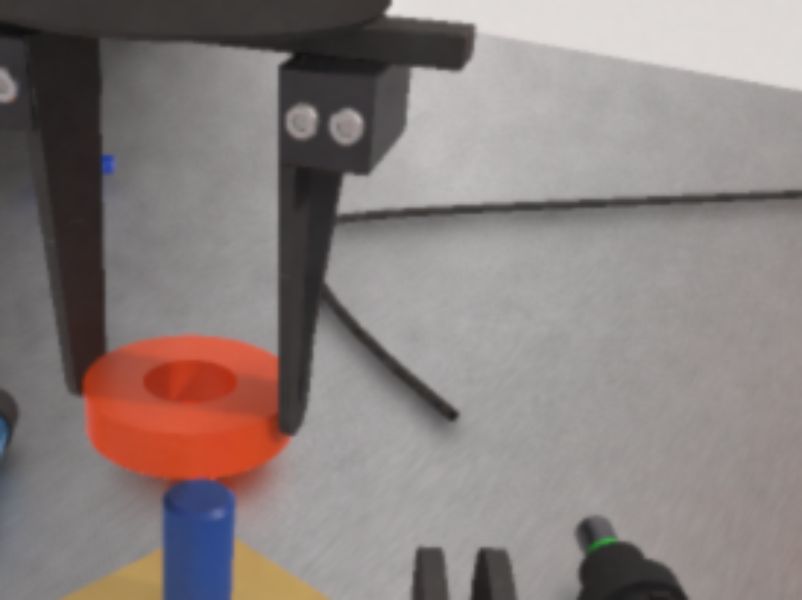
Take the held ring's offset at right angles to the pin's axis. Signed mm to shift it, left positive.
-2.3 mm
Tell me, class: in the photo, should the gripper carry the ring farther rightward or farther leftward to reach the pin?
It should carry it farther rightward.
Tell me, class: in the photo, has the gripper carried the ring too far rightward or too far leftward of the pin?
It has carried it too far leftward.
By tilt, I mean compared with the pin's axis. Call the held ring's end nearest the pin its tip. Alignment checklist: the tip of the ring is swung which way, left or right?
right
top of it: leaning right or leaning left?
left
